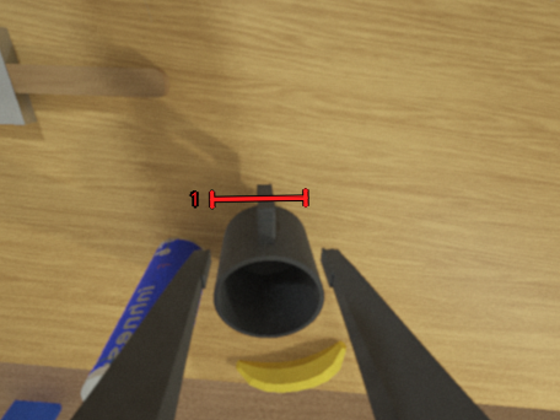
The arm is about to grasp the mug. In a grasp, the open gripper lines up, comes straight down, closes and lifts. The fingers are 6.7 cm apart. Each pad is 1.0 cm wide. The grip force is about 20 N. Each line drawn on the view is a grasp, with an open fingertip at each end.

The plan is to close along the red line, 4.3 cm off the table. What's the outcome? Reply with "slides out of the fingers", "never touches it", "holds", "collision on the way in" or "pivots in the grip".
holds
